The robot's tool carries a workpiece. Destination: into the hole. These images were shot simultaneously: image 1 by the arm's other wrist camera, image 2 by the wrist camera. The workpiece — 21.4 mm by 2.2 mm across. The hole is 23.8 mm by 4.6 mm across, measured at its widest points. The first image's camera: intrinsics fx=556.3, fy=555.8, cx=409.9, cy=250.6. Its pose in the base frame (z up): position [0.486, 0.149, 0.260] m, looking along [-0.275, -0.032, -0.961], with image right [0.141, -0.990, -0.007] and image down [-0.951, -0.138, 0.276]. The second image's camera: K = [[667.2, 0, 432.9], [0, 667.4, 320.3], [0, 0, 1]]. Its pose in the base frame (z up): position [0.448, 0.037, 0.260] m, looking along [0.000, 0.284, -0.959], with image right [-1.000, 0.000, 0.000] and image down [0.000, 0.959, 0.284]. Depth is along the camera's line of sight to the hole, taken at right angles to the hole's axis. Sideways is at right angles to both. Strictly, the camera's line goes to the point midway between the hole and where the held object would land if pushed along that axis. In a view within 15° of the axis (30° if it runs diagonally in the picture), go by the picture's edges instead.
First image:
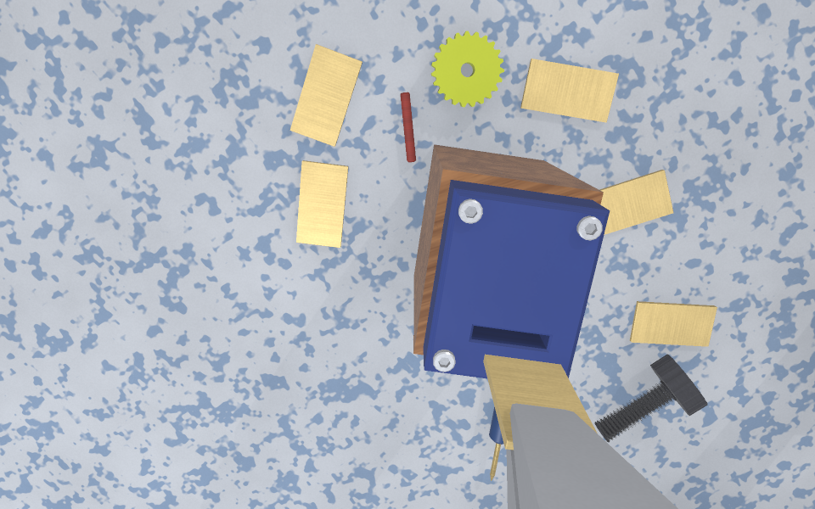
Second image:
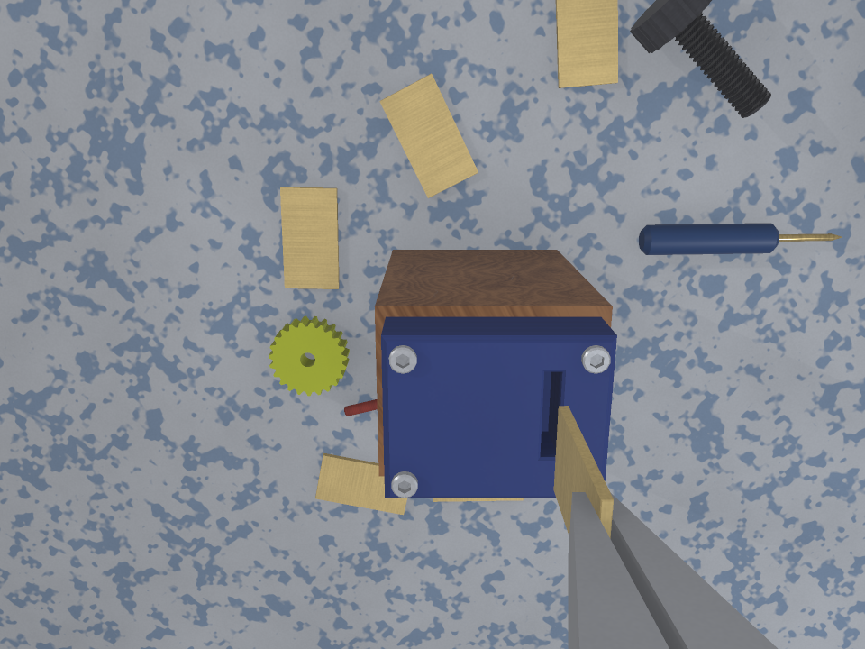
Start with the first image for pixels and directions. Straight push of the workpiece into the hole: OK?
Yes. It's lined up and straight, so push it straight in.
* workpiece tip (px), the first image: x=522, y=362
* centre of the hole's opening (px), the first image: x=510, y=338
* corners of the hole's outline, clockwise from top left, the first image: x=474, y=326, x=550, y=336, x=547, y=350, x=471, y=340
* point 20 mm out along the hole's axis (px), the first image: x=522, y=369
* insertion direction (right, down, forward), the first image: [0.01, -0.28, 0.96]
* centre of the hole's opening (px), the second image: x=551, y=416
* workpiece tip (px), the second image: x=560, y=448
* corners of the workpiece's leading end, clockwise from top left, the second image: x=558, y=405, x=568, y=405, x=562, y=489, x=553, y=489
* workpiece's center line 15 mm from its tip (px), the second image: x=574, y=481
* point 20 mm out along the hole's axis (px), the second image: x=566, y=453
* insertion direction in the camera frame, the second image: [0.00, -0.28, 0.96]
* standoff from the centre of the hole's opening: 17.6 mm
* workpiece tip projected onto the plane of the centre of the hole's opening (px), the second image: x=548, y=416
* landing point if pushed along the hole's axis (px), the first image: x=511, y=335
